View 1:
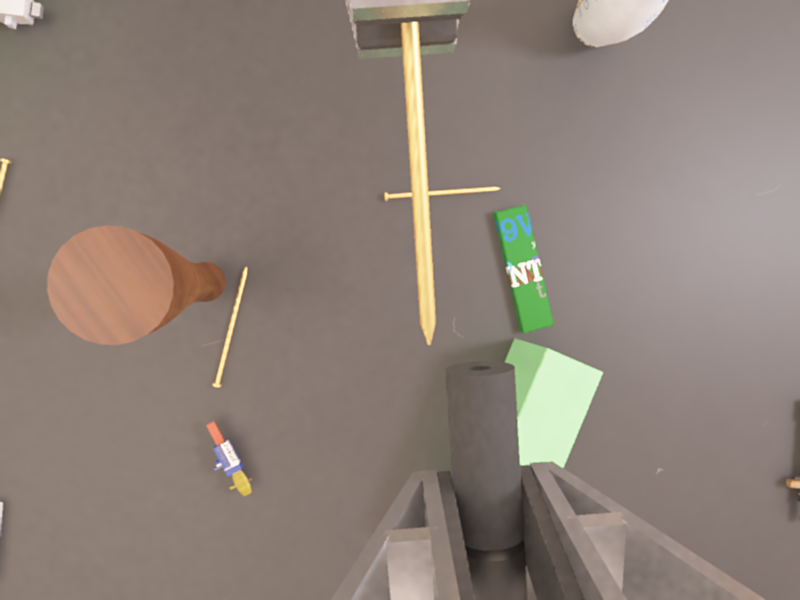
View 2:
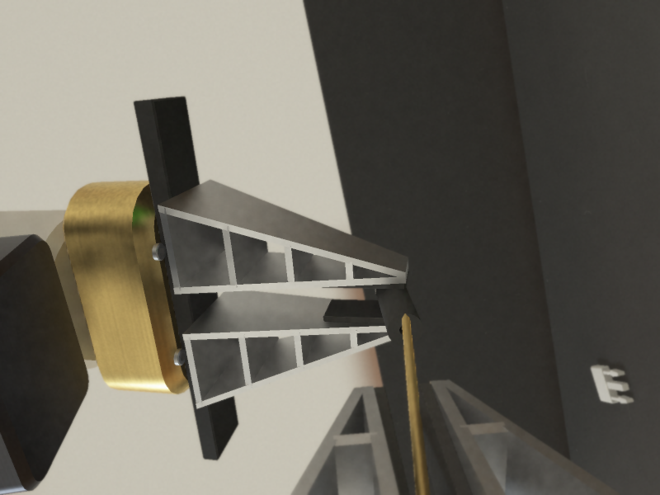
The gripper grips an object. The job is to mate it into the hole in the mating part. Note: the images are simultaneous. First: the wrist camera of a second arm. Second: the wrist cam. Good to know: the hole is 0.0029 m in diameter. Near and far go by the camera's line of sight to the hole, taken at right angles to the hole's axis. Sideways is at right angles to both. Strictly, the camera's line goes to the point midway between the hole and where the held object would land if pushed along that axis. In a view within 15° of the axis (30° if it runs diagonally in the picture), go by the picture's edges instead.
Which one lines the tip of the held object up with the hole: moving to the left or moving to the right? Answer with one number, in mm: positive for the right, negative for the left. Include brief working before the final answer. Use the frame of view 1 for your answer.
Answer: Tip at [429, 344], hole at [479, 368]
Gap along the axis ≈ 3.5 mm
Pushed straight in, it lands at [431, 372]
Its miss has a component of 48.5 px to the left
Scale that way ≈ 7.92 px/mm
Offset = 48.5 / 7.92 = 6.1 mm
Final answer: +6.1

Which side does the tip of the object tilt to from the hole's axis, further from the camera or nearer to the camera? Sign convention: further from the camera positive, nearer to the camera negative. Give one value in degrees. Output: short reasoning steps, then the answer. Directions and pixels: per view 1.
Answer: If it were straight, the object would be seen about 80° from end-on
It's seen about 73° from end-on
Its tail end leans 80 - 73 = 7° nearer to the camera, so its tip points further from the camera
Final answer: +7

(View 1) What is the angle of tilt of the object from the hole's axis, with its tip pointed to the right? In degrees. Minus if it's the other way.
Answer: -1

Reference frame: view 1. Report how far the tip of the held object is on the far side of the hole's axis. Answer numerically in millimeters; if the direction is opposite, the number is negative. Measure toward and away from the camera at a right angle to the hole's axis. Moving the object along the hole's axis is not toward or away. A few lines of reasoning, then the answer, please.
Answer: View 1: tip at [429, 344], hole at [479, 368]
View 2: tip at [405, 314], hole at [405, 329]
Let g be the gap along the axis, d the offset away from view 1's camera, and s the offset to the right in view 1
s ≈ -6.1 mm
In view 1 it looks 3.2 mm out along the axis: 0.98 g + 0.21 d + 0.01 s = 3.2
In view 2 it looks 1.3 mm across the axis (right is positive): 0.93 d - 0.37 s = 1.3
Solving: g = 3.5 mm, d = -1.0 mm
Final answer: -1.0
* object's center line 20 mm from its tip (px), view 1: [419, 183]
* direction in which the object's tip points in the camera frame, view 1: [0.07, 0.97, 0.22]
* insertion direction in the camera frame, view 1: [0.07, 0.99, 0.09]
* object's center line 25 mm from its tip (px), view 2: [411, 375]
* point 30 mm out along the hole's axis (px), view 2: [433, 407]
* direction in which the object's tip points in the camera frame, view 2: [0.10, -0.33, 0.94]
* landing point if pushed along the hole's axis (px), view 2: [402, 307]

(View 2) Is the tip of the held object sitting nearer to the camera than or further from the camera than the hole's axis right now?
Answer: nearer

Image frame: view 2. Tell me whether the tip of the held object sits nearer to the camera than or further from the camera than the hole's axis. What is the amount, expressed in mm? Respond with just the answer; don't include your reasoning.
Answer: 6.1 mm nearer
